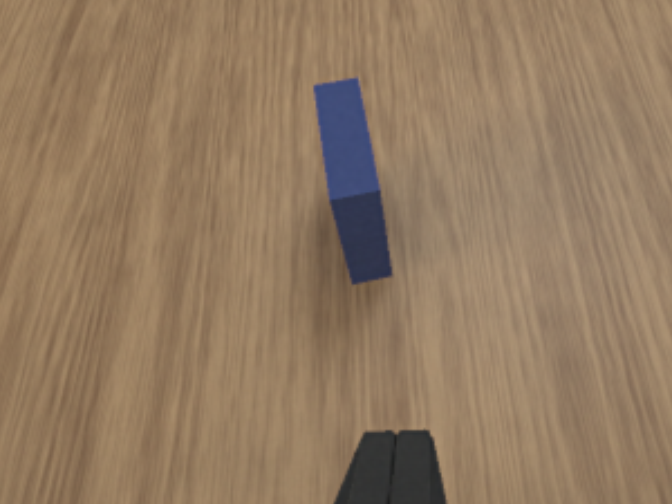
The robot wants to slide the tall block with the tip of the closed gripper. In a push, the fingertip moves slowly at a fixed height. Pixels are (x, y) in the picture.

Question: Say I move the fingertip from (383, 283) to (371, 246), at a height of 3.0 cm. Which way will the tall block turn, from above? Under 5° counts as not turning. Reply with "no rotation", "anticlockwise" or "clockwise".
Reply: no rotation
